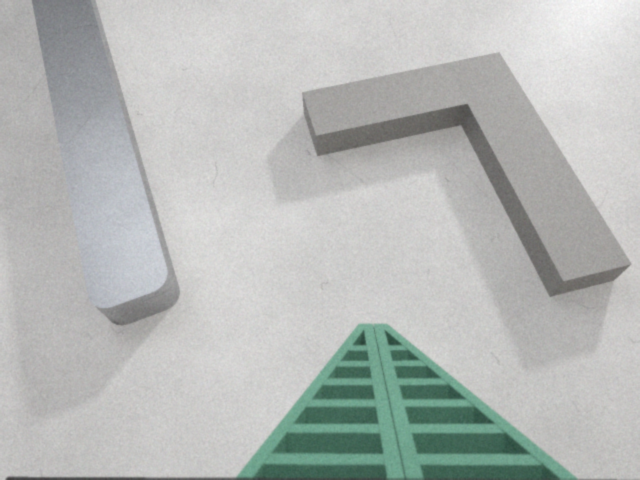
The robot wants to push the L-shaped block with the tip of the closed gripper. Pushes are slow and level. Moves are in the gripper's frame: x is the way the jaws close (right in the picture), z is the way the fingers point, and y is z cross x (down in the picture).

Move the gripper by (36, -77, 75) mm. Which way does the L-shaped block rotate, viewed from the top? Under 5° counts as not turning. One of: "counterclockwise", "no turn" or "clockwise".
clockwise
